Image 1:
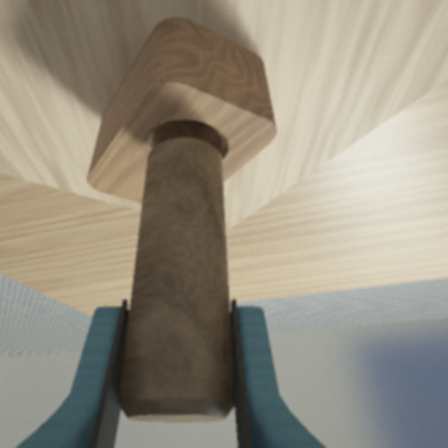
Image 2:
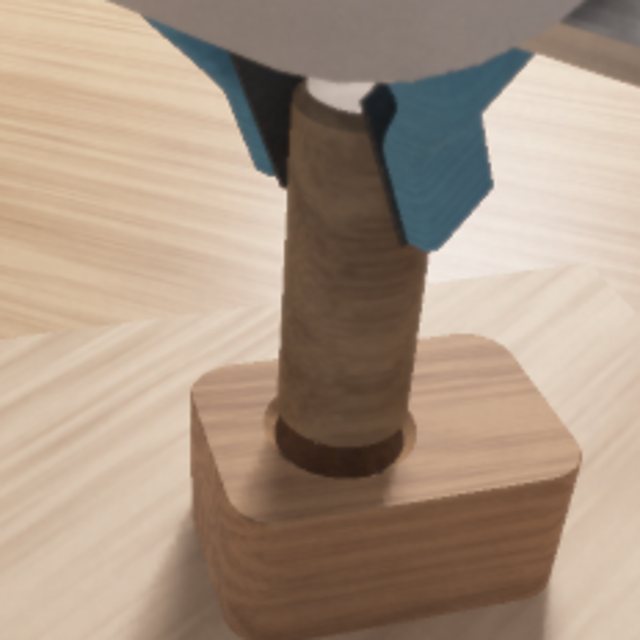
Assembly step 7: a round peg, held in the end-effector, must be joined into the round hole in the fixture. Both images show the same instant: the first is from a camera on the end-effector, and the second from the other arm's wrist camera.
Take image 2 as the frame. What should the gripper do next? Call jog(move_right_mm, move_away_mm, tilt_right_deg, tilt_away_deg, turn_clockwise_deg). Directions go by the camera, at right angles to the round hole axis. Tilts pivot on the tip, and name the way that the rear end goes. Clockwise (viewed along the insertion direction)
jog(0.0, 0.0, 0, 0, 0)
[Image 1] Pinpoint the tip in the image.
(185,156)
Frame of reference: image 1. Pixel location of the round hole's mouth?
(185,148)
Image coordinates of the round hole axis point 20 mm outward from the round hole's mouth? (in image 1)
(183,208)
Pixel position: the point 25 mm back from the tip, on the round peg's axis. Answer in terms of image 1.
(182,237)
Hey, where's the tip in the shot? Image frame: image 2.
(341,412)
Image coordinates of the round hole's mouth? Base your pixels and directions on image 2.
(339,425)
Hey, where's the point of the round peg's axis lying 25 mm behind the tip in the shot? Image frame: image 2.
(352,291)
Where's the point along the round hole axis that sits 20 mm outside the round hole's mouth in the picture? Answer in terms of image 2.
(348,332)
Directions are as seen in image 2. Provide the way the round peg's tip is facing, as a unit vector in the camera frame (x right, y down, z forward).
[-0.01, 0.80, 0.59]
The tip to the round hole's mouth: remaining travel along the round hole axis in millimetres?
3.0 mm
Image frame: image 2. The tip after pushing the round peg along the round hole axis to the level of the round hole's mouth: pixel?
(339,425)
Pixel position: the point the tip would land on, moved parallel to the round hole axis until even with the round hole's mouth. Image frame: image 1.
(185,148)
